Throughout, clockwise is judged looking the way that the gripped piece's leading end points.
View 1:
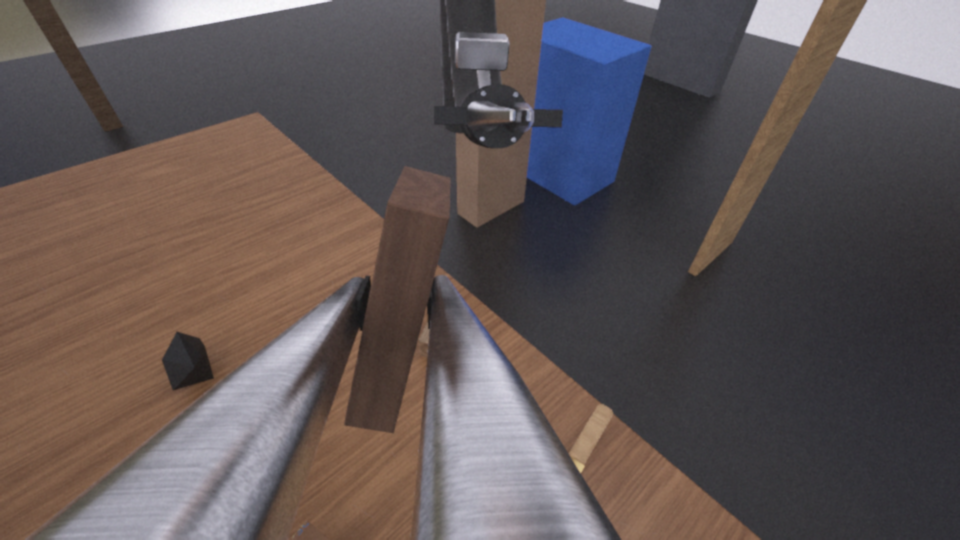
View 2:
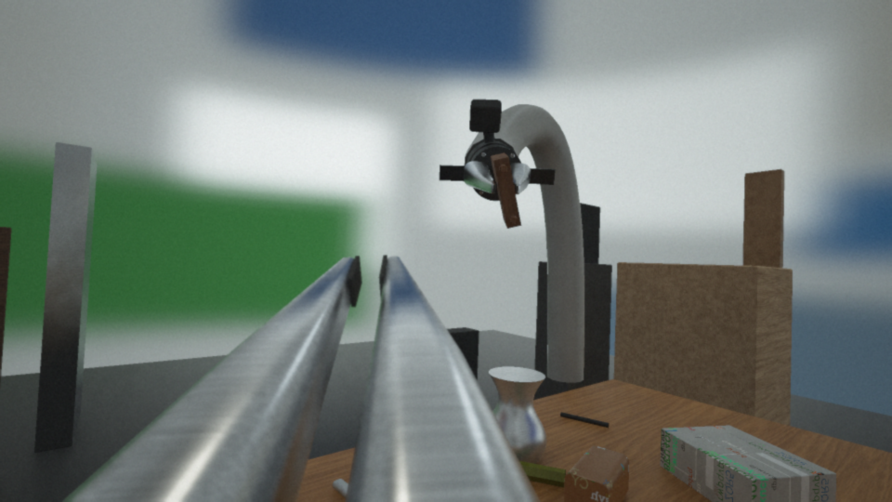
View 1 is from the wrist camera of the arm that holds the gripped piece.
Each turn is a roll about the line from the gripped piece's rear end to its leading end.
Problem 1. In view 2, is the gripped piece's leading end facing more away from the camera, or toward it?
Toward
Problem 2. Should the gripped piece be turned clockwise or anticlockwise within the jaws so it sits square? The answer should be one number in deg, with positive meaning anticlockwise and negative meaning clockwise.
15.4
